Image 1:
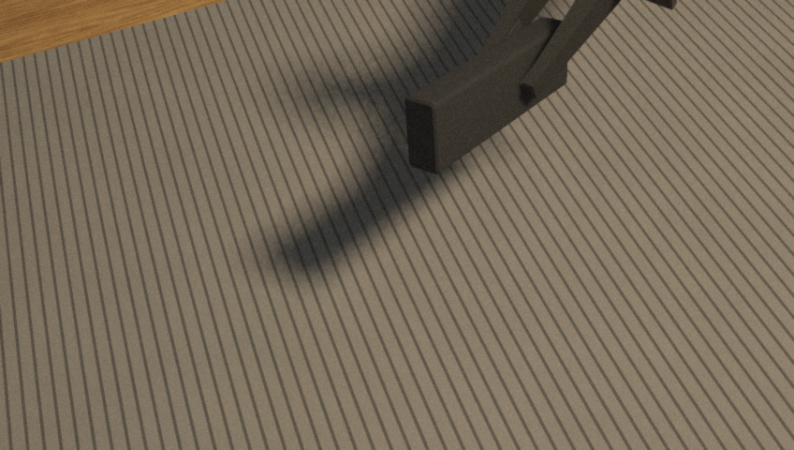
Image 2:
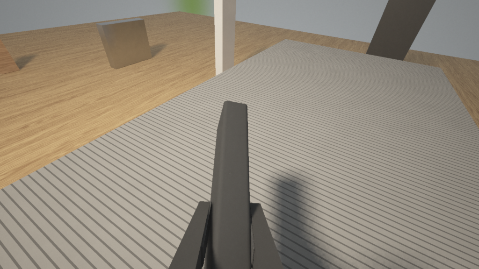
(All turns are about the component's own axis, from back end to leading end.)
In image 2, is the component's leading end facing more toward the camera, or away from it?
Away
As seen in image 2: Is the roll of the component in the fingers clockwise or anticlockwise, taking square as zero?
Clockwise
